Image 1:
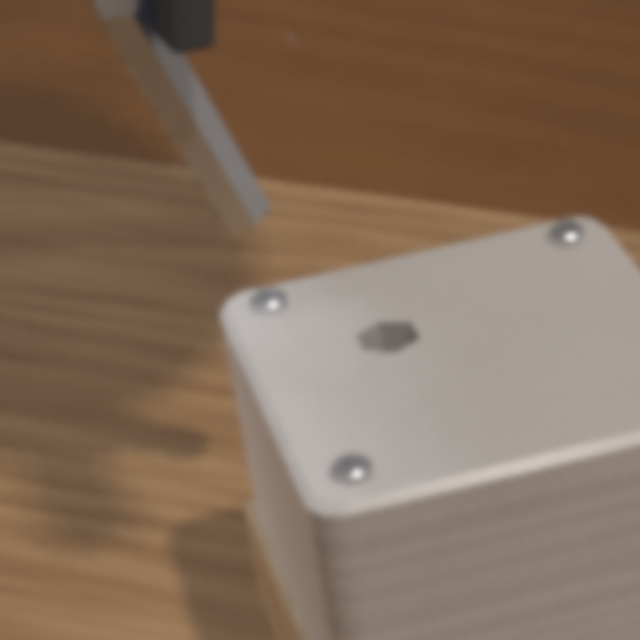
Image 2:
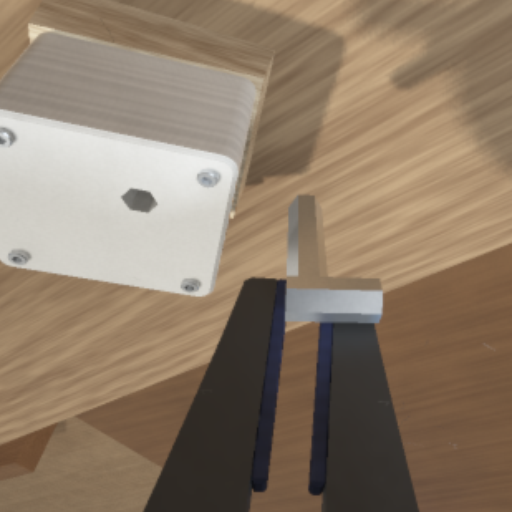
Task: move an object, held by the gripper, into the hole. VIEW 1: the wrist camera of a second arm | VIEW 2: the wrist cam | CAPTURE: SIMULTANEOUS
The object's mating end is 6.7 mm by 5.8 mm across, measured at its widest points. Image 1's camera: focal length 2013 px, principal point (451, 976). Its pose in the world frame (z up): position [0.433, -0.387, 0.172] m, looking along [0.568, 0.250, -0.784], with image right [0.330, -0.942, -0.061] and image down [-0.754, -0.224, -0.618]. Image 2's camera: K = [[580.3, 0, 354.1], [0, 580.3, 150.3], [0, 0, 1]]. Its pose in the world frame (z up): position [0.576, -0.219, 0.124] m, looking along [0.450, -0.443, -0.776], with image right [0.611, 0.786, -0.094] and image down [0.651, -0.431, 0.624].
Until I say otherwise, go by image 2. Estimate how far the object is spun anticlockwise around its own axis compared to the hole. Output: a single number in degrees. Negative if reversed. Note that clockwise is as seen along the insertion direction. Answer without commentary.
10
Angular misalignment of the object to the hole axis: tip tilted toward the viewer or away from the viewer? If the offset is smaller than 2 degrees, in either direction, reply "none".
away
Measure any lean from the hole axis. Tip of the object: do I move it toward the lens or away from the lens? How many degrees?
Toward the lens, 20°
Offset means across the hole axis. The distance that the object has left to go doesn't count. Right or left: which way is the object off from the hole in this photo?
It's off to the right.
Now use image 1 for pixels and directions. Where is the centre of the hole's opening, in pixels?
(387, 336)
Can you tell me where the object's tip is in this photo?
(247, 218)
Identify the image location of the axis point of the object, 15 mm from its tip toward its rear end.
(183, 110)
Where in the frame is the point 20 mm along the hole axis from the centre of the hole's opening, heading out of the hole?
(366, 157)
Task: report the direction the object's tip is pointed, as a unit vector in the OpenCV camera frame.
[0.41, 0.55, 0.72]
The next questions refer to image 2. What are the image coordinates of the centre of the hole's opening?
(139, 200)
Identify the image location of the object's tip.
(305, 207)
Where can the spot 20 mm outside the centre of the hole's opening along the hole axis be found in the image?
(107, 281)
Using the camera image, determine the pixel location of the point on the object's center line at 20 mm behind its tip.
(306, 259)
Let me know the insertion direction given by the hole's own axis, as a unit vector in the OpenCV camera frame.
[0.00, -0.65, 0.76]
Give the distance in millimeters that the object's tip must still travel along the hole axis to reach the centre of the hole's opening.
1 mm
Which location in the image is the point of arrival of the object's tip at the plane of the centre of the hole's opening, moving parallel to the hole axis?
(305, 203)
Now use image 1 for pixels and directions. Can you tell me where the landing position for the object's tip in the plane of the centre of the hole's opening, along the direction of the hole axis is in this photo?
(249, 227)
